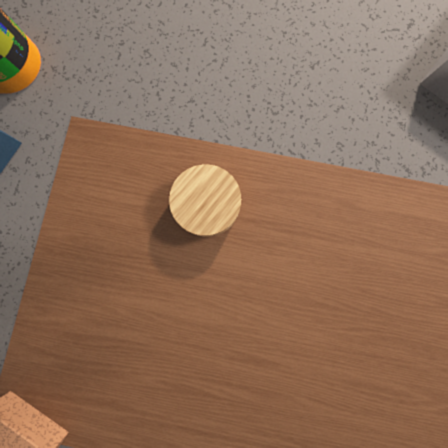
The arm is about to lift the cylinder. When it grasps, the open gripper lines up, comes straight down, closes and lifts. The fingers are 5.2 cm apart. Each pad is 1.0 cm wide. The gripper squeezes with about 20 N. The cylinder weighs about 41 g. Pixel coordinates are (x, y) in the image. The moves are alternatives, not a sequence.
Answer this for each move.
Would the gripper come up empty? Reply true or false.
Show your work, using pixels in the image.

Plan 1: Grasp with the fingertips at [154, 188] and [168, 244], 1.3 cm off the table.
Way in: clear.
Between the pads: nothing. They close 0.6 cm to the side of it.
Answer: true

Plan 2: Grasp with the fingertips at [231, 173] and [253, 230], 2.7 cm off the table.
Way in: clear.
Between the pads: nothing. They close 0.3 cm short of it.
Answer: true
